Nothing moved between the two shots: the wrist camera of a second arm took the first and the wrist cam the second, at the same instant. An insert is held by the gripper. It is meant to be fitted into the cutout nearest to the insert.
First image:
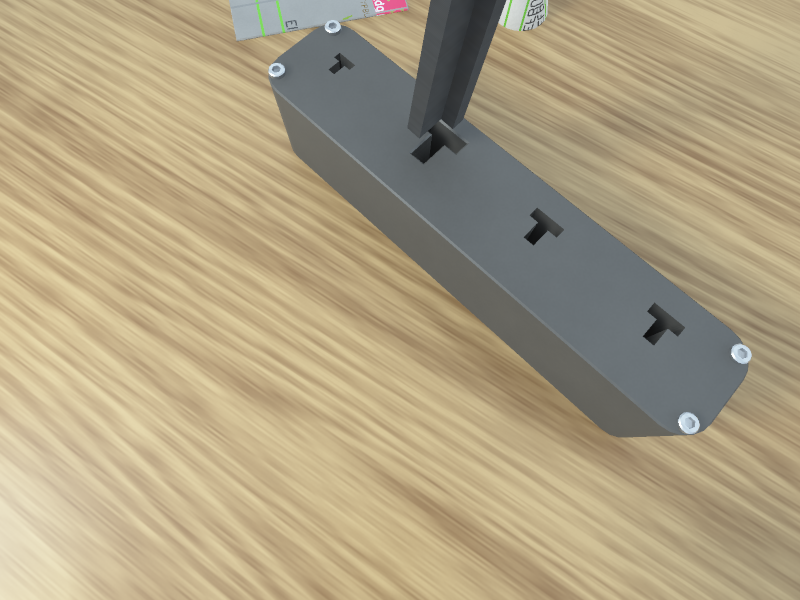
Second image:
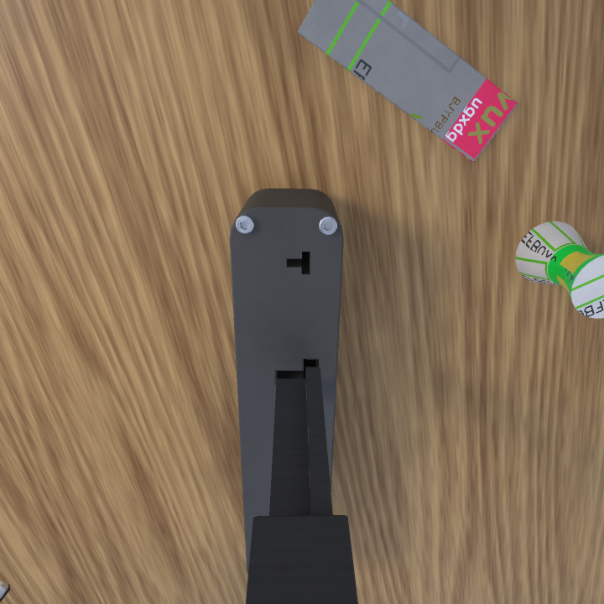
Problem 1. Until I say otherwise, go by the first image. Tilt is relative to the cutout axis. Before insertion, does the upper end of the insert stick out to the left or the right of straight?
right
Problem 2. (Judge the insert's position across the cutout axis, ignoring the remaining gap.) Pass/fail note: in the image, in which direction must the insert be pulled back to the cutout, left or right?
Right
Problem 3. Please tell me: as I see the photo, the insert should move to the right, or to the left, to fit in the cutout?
To the right
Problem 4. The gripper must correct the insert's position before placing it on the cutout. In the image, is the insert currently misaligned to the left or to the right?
To the left
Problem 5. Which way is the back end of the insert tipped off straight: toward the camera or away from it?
The back end is tipped toward the camera.
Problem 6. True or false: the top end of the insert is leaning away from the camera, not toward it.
False
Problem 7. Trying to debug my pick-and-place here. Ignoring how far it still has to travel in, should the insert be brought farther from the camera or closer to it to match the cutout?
Closer
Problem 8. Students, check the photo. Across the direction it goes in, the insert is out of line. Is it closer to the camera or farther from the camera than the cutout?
Farther
